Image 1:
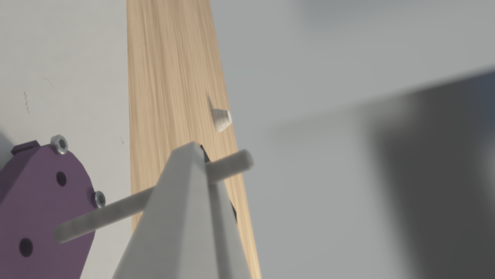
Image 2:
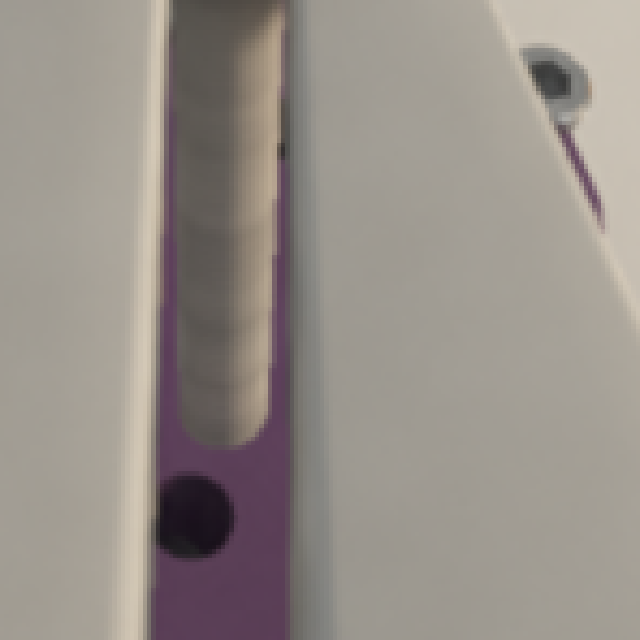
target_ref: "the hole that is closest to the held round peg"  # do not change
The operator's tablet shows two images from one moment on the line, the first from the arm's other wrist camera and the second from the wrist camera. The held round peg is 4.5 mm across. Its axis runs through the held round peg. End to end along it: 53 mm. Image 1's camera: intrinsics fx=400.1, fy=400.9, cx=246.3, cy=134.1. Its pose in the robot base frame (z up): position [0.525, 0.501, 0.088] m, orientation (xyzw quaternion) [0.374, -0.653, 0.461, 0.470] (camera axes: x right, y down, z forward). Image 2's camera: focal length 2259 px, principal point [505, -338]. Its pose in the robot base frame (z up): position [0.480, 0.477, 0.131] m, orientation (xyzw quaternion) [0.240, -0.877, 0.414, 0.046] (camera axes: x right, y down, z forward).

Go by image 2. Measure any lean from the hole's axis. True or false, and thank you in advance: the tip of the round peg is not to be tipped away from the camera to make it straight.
True
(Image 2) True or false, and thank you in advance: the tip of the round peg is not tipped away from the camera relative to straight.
False
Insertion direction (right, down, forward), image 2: [-0.28, 0.70, 0.65]
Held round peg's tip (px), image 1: [58, 234]
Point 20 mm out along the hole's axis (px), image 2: [269, 324]
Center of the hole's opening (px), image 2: [190, 515]
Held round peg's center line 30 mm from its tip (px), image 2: [227, 66]
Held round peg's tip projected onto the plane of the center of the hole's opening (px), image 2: [191, 488]
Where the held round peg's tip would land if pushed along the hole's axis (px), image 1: [28, 242]
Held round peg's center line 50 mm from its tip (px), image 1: [237, 163]
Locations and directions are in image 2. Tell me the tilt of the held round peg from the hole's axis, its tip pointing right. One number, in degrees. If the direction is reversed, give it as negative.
10
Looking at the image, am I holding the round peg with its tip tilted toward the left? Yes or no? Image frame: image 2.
No
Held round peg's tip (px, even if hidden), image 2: [223, 411]
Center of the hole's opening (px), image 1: [26, 247]
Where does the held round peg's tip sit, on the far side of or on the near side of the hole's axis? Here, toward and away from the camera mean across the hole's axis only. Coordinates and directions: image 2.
Far side
